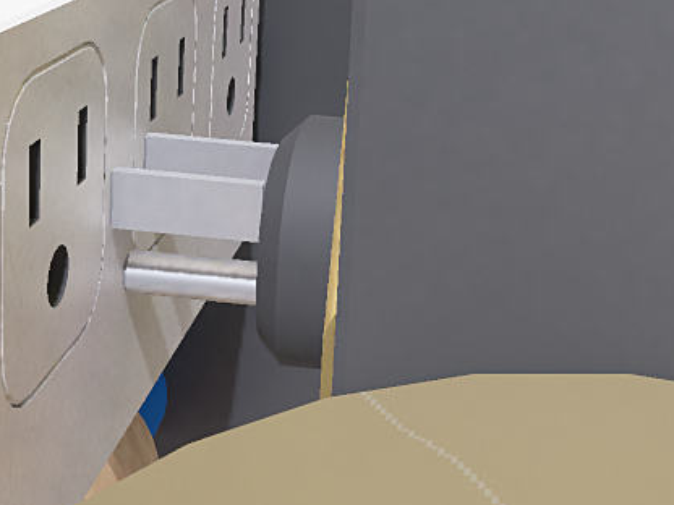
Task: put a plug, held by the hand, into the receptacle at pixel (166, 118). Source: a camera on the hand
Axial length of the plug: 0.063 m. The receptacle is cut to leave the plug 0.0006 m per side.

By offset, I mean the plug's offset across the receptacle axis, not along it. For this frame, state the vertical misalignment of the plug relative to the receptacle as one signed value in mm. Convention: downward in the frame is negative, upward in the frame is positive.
-12.3 mm
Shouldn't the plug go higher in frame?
Yes
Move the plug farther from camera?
Yes
